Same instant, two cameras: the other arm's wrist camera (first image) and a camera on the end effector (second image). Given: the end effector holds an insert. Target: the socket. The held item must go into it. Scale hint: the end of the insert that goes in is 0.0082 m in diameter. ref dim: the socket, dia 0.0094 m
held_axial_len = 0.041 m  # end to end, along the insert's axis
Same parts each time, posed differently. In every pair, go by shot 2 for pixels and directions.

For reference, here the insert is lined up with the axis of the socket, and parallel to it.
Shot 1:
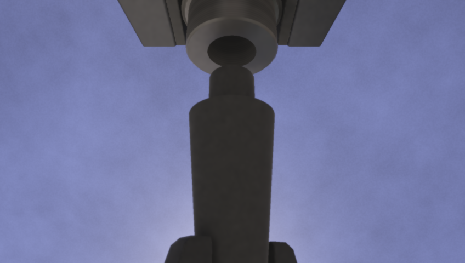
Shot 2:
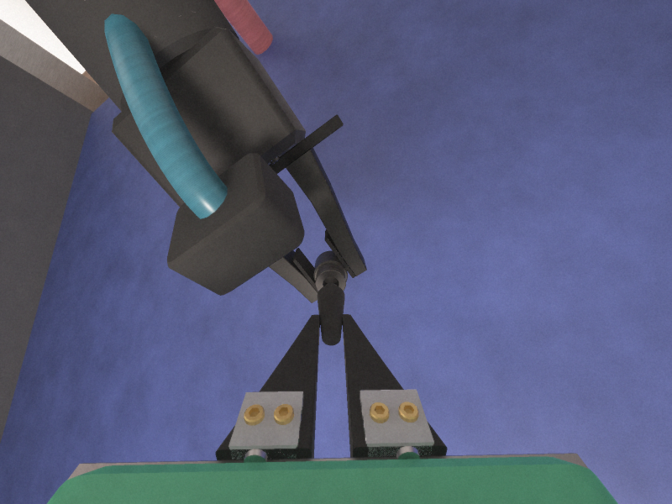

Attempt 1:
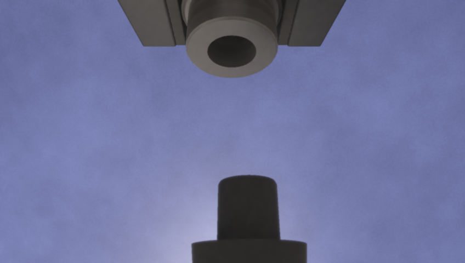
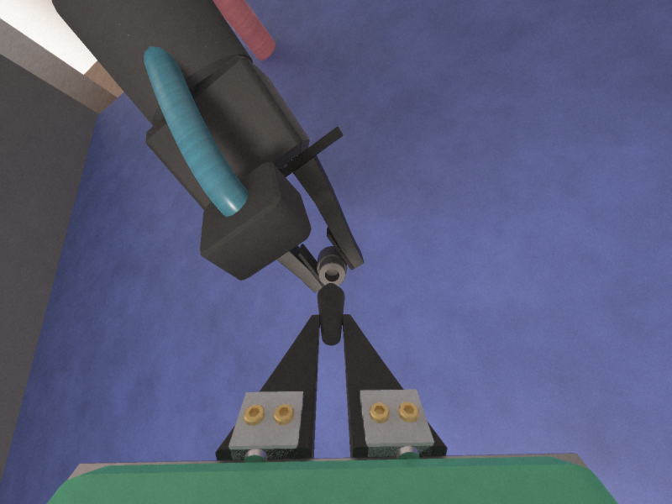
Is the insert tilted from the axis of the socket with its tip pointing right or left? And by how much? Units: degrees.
0.0 degrees
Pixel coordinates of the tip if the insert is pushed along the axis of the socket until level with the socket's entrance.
(330, 268)
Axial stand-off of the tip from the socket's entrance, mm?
27.0 mm

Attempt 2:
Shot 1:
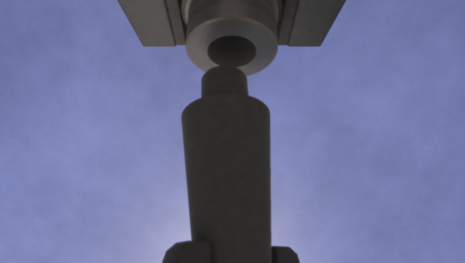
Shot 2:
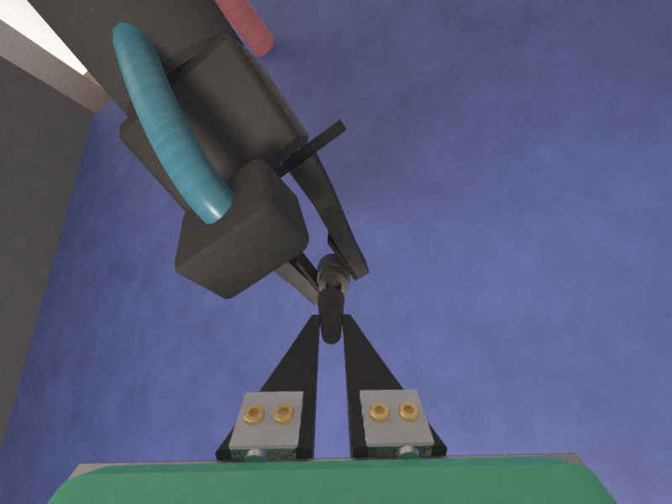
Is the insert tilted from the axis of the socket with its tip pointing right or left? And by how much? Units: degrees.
left, 0.4 degrees
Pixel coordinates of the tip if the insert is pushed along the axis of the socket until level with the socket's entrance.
(330, 286)
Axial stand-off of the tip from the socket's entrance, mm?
6.9 mm

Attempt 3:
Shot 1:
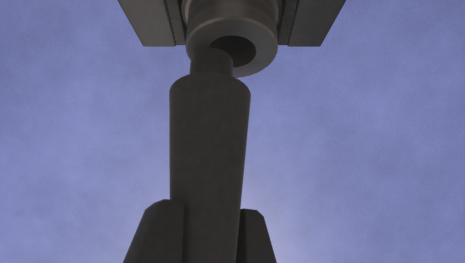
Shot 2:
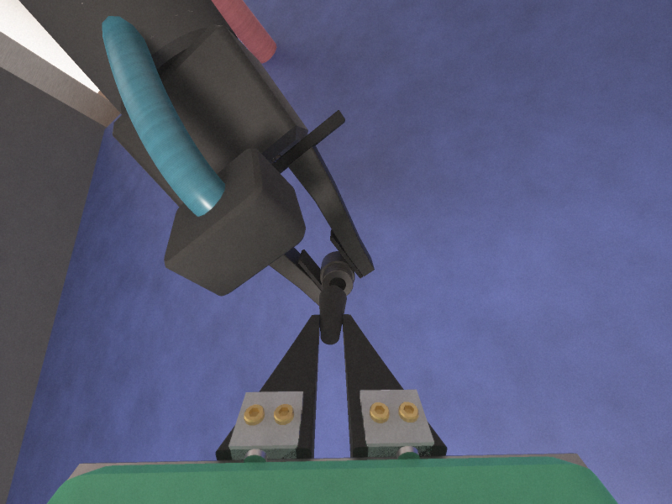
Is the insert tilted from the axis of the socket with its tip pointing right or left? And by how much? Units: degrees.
right, 1.5 degrees
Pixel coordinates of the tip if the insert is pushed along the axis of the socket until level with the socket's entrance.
(333, 290)
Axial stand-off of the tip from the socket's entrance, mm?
1.2 mm

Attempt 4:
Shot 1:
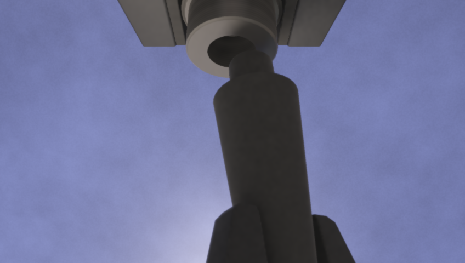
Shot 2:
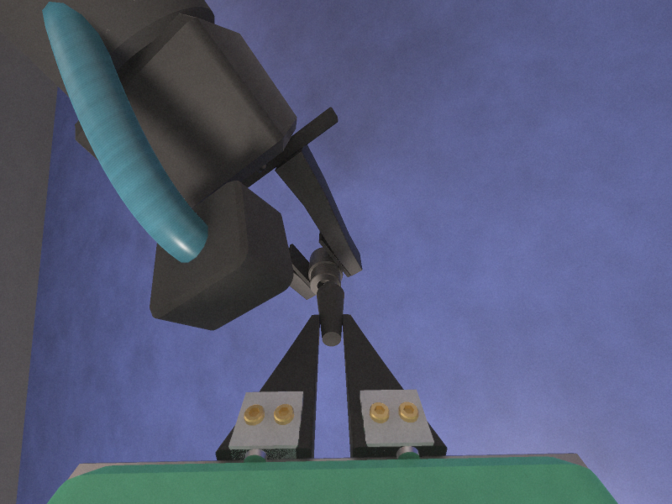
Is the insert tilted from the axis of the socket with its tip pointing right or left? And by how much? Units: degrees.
left, 0.6 degrees
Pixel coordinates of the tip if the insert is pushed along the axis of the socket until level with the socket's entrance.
(330, 283)
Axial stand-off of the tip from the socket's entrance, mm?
3.2 mm
